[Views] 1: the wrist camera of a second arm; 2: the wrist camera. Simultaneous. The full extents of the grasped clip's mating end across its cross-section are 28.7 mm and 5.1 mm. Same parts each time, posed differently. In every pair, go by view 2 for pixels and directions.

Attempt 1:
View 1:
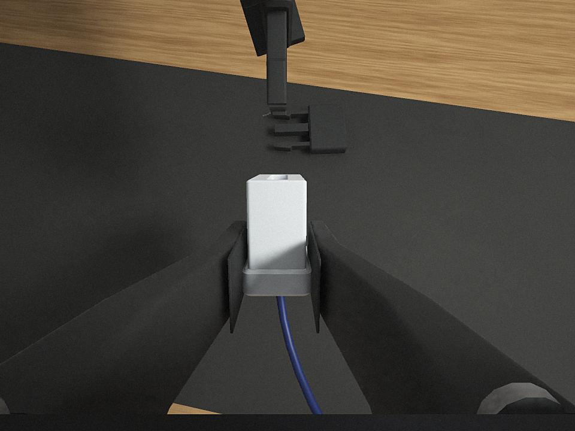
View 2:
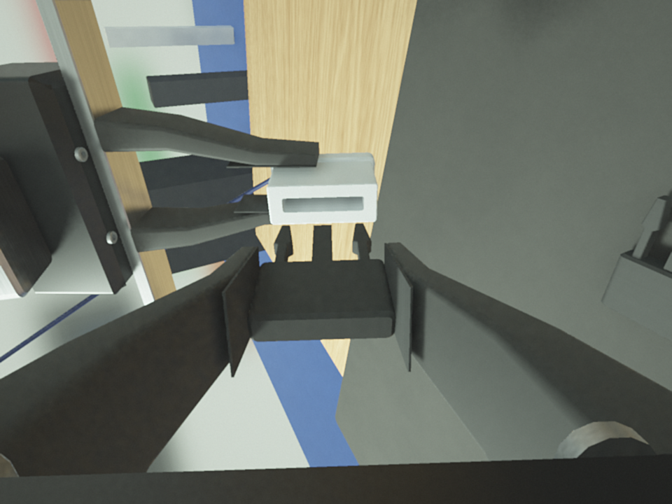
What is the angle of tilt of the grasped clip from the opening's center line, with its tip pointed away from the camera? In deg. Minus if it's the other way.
0.0
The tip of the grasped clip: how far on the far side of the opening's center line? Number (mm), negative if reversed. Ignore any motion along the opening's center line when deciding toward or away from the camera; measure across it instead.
0.0
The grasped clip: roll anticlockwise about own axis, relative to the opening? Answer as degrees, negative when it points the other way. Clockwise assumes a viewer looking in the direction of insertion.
0.0
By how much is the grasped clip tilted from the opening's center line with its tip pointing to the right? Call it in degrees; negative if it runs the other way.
0.0
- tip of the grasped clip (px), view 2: (322, 231)
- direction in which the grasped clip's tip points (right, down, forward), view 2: [-0.02, -0.53, 0.85]
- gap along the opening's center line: 19.5 mm

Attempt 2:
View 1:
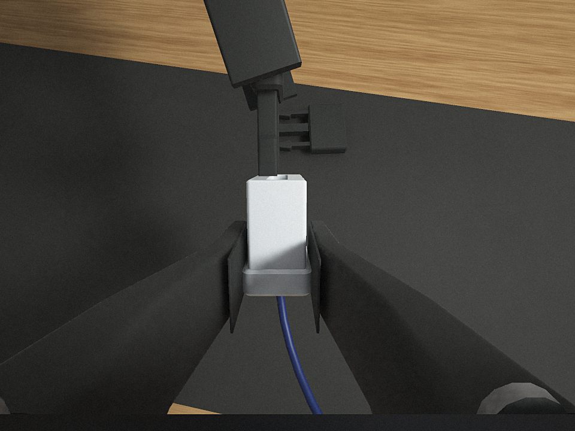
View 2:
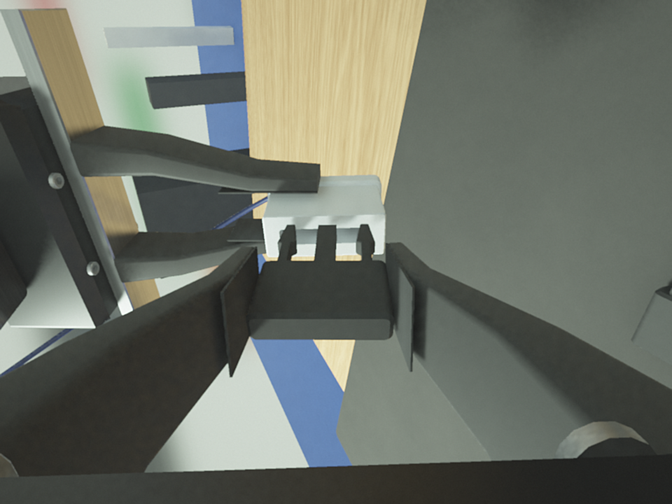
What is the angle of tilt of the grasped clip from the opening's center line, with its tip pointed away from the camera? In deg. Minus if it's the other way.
-0.1
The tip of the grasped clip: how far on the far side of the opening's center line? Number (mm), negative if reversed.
-2.6
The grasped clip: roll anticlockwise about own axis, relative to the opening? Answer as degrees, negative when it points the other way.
0.0
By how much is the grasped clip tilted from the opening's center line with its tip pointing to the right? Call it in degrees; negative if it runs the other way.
+2.6
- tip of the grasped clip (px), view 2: (327, 231)
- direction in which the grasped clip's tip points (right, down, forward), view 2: [0.02, -0.53, 0.85]
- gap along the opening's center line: 1.3 mm

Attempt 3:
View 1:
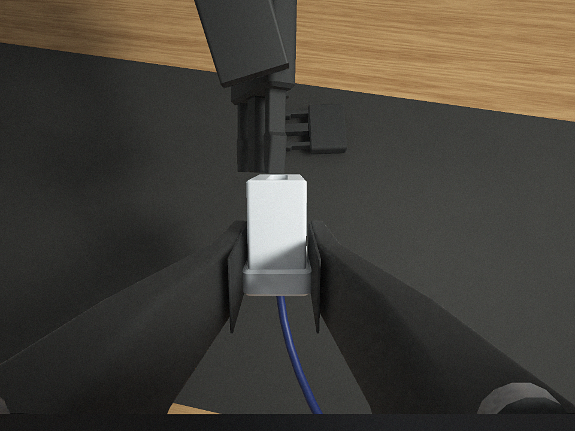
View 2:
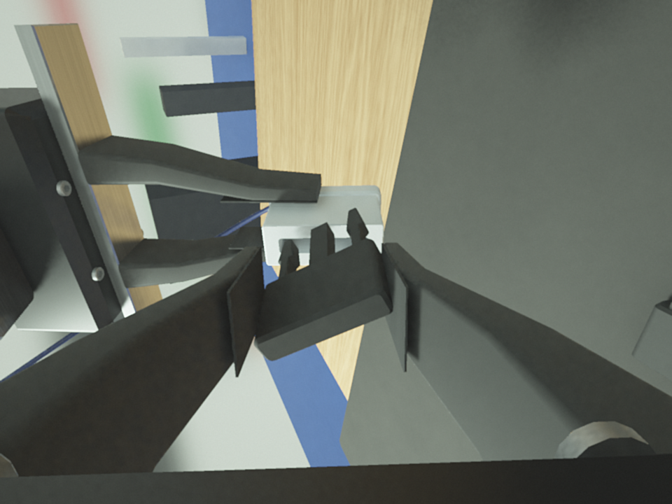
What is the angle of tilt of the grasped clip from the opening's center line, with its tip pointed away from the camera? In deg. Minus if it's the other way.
-1.0
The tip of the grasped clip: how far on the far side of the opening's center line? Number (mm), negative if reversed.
-5.9
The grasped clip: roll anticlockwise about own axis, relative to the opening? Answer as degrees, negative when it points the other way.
+26.8
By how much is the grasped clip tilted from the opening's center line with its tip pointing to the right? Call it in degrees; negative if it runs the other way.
-1.6
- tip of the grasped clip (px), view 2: (322, 231)
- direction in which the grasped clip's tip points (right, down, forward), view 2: [-0.02, -0.53, 0.85]
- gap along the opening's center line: 1.3 mm

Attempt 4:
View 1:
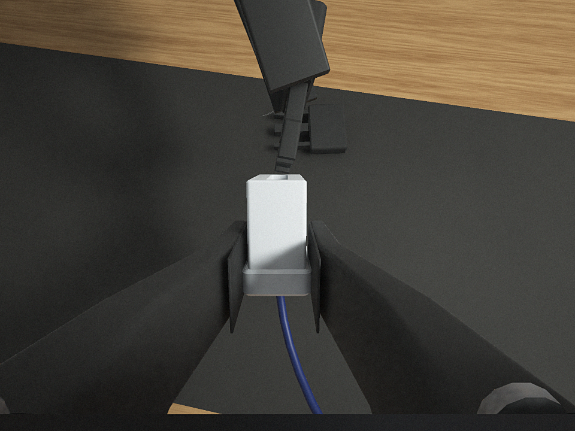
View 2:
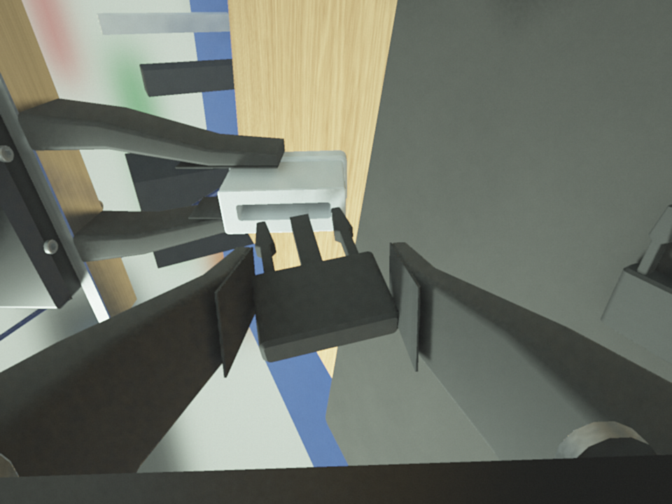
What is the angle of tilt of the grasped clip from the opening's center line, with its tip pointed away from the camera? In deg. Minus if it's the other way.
-7.1
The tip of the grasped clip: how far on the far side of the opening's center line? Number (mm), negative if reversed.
+0.5
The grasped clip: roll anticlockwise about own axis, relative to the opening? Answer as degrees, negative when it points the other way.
+3.4
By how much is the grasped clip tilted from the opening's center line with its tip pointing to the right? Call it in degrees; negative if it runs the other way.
-13.8
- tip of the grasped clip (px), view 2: (299, 220)
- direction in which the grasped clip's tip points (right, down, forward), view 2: [-0.24, -0.66, 0.71]
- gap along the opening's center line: 3.3 mm

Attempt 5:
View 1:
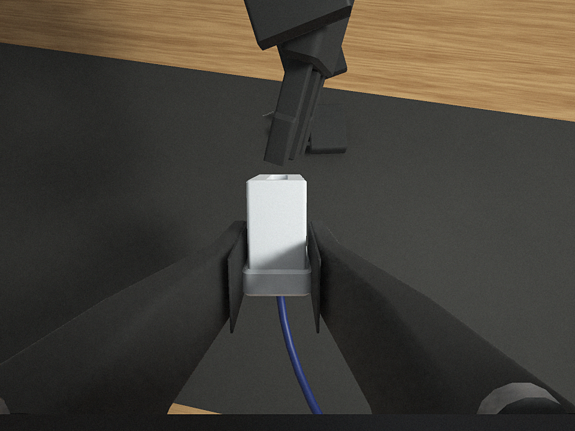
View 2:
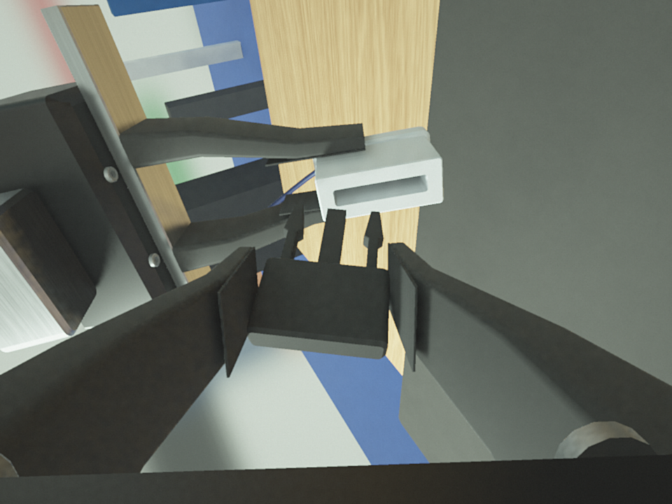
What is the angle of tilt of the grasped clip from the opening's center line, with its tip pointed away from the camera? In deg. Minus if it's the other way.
-15.0
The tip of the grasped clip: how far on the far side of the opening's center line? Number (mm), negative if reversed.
+2.3
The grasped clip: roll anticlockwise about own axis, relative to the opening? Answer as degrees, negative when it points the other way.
-11.8
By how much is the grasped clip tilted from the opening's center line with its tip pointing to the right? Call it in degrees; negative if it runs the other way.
+10.6
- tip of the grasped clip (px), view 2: (337, 214)
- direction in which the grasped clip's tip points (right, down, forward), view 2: [0.11, -0.75, 0.66]
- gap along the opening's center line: 5.8 mm
